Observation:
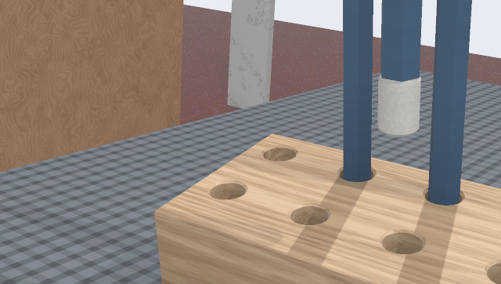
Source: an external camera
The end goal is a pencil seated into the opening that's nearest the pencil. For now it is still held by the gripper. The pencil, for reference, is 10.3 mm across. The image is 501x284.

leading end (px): [398, 129]
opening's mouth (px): [402, 241]
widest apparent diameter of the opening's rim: 41 px
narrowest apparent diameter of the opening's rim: 22 px
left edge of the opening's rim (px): [382, 240]
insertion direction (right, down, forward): [0.02, 0.93, 0.37]
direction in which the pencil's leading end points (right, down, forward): [0.02, 0.93, 0.37]
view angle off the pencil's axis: 65.8°
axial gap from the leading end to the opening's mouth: 38.2 mm
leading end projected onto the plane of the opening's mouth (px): [394, 260]
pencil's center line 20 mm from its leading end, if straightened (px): [400, 53]
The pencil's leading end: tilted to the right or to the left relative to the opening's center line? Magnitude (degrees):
0.0°
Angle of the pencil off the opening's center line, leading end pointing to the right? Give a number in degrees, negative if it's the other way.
0.0
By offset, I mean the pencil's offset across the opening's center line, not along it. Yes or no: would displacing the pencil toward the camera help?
No
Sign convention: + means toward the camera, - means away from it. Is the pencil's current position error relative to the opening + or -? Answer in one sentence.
The error is +.
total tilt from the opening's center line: 0.0°
